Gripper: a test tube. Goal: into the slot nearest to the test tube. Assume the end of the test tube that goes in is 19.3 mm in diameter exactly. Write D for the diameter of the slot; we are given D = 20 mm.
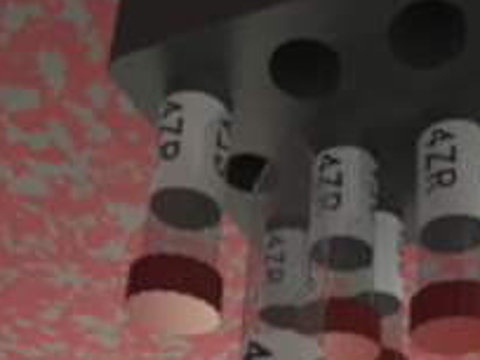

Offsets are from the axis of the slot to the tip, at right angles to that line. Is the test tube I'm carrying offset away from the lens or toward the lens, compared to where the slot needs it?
It's offset away from the lens.
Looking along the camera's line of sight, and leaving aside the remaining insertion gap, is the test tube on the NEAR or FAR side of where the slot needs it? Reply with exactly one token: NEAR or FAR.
FAR
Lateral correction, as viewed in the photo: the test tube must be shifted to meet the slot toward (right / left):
Right
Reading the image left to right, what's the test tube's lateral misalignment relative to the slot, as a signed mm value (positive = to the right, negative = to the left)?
-1.4 mm
